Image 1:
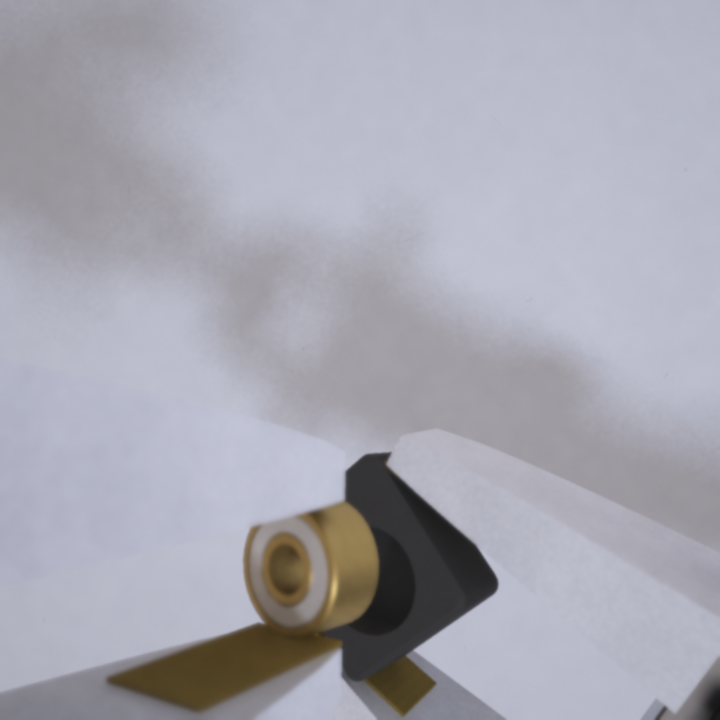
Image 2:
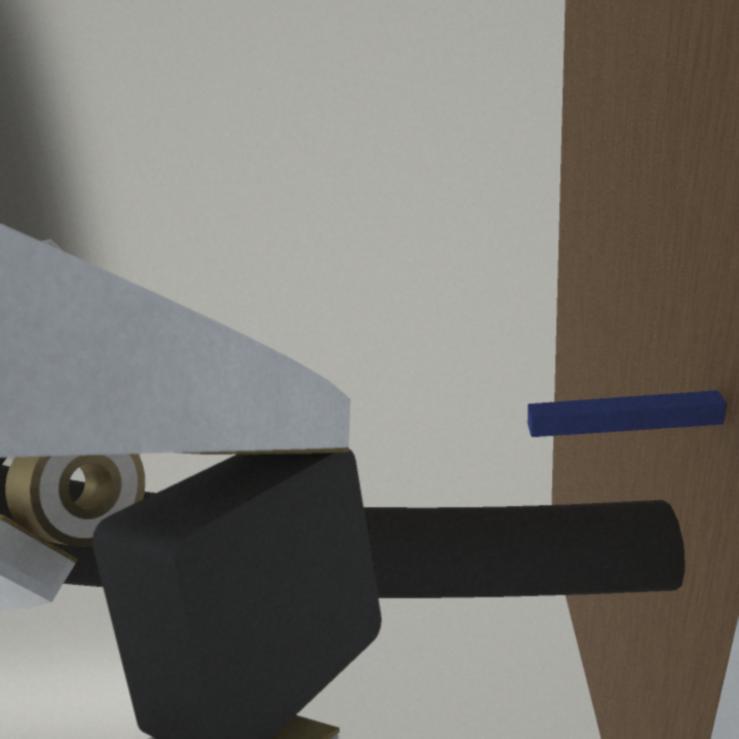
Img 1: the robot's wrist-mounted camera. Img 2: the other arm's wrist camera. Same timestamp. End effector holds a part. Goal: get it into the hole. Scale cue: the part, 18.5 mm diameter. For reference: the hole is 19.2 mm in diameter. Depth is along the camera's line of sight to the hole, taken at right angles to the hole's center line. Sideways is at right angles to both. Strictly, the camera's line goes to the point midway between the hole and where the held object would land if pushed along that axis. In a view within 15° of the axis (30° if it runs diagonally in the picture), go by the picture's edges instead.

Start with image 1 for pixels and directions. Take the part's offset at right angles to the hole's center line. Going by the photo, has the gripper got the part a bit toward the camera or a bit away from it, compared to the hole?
A bit toward the camera, 10 mm.

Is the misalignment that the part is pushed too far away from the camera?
No

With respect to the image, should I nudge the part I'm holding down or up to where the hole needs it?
down

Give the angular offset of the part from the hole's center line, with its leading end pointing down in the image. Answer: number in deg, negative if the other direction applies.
3

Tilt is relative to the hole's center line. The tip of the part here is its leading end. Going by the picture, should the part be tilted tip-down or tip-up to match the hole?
tip-up

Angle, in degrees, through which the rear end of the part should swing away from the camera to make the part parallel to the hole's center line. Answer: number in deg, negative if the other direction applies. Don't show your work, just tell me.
-7

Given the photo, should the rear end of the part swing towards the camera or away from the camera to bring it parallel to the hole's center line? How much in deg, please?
Towards, 7°
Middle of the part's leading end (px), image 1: (330, 560)
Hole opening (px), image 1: (368, 580)
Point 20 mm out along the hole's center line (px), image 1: (301, 603)
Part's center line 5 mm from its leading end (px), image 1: (306, 564)
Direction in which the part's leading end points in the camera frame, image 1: [0.64, 0.08, 0.77]
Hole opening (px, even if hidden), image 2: (194, 581)
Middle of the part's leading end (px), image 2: (91, 485)
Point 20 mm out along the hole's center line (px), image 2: (108, 558)
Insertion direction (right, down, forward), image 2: [0.80, 0.01, -0.60]
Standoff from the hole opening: 23 mm
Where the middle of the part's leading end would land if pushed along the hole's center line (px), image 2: (189, 503)
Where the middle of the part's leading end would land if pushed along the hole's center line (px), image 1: (404, 539)

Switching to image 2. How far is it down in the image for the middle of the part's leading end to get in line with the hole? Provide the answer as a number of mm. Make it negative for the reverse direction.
10

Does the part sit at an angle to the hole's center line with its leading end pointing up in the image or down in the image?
Up

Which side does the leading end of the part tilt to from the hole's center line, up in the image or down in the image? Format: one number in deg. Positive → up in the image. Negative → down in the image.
2
